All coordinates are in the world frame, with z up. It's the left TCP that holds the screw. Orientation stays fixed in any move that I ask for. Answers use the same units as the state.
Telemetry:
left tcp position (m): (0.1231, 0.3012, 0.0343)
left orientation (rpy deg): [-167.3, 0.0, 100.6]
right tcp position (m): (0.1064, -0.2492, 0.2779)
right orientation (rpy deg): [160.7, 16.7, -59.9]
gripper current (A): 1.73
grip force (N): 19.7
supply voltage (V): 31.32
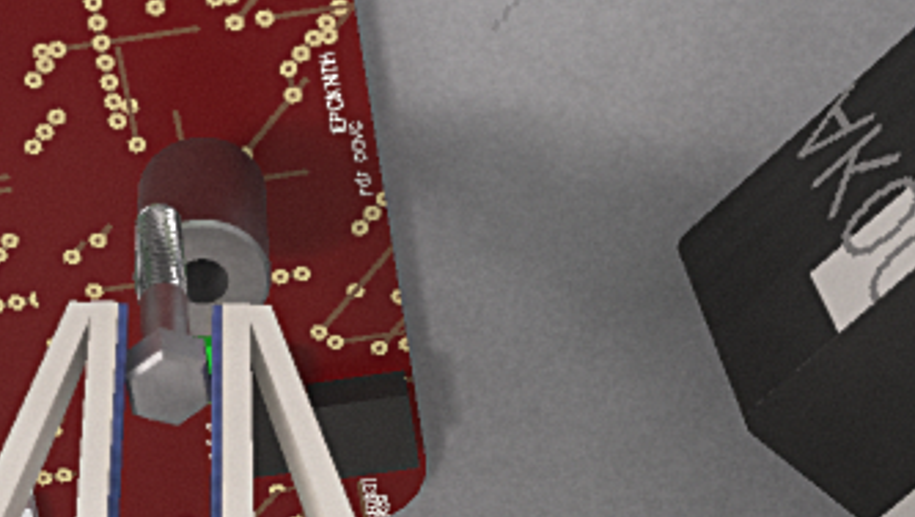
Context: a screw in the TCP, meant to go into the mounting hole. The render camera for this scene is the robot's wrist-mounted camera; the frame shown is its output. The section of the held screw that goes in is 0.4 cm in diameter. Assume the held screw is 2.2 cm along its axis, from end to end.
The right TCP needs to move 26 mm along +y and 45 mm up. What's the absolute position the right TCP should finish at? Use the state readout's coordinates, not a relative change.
(0.1064, -0.2232, 0.3229)

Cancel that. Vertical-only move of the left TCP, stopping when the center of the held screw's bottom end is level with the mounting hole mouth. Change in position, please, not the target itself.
(0.0000, 0.0000, -0.0013)
